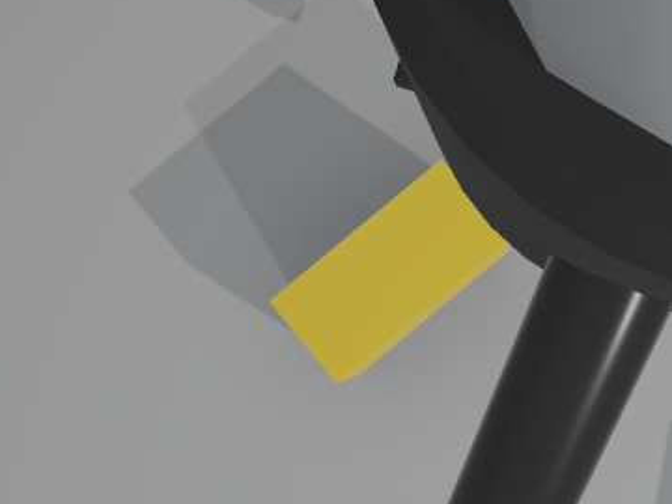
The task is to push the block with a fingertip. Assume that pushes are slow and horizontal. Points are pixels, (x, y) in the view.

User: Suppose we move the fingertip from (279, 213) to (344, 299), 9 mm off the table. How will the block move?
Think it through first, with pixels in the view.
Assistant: In the view, it goes mostly down.
The center of mass is at (397, 273). Projected to the push's height, it's at (402, 275).
The push's line passes left of the center of mass.
Pushing down, left of the center of mass, turns it counterclockwise.
Answer: It slides, and turns counterclockwise by about 30° (seen from above).
